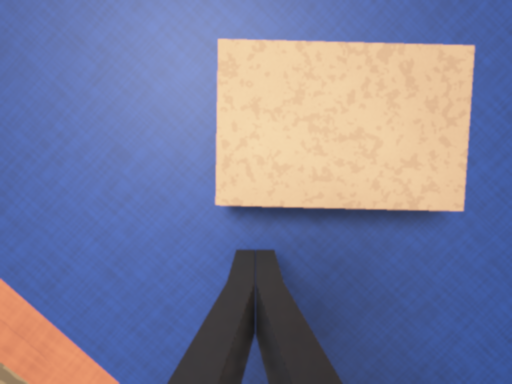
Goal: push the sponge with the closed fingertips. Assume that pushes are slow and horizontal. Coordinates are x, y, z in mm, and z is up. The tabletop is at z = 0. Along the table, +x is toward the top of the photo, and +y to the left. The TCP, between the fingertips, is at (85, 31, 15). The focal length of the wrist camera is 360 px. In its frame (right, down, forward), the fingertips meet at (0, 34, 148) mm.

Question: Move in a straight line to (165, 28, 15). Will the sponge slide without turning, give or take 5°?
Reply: No

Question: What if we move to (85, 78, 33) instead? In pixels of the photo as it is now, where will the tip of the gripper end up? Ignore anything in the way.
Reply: (125, 288)

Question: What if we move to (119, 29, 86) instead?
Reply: (266, 217)

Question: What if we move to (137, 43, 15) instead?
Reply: (225, 145)

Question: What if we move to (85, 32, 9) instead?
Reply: (252, 269)

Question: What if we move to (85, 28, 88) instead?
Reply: (268, 379)
